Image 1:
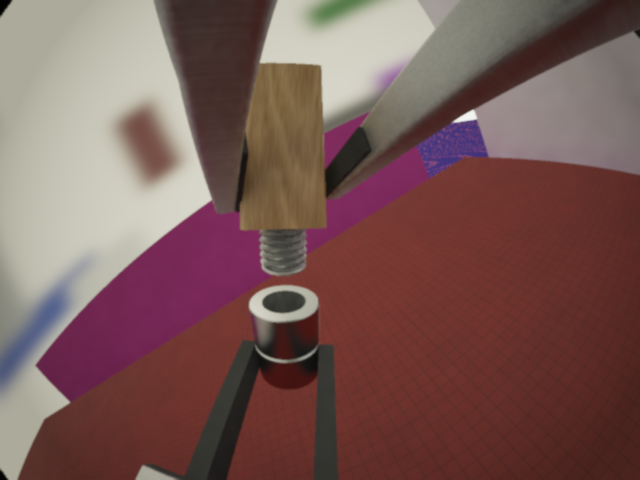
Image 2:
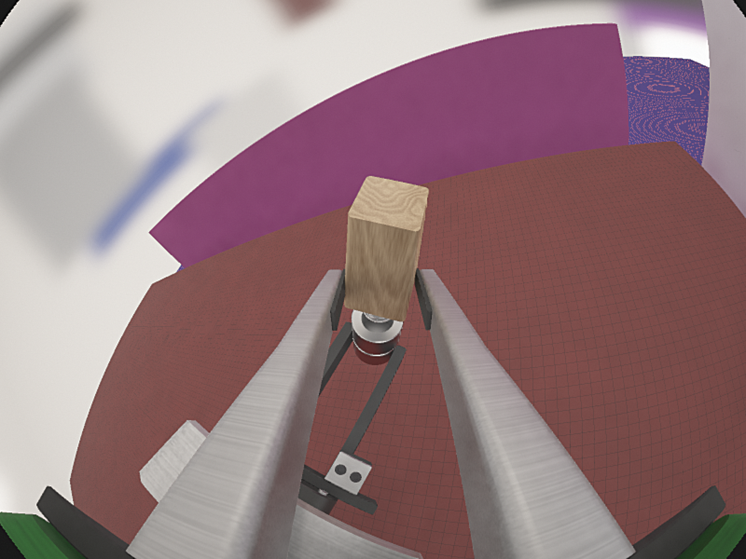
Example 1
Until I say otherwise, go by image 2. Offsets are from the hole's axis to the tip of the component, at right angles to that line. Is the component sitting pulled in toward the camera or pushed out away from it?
Pulled in toward the camera, 2.8 mm.
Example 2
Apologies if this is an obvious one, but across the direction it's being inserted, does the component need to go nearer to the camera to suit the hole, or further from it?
further
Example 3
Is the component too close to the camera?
Yes.
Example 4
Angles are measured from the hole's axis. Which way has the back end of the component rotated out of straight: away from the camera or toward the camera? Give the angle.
Toward the camera, 2°
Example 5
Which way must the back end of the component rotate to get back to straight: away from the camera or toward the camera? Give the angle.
Away from the camera, 2°
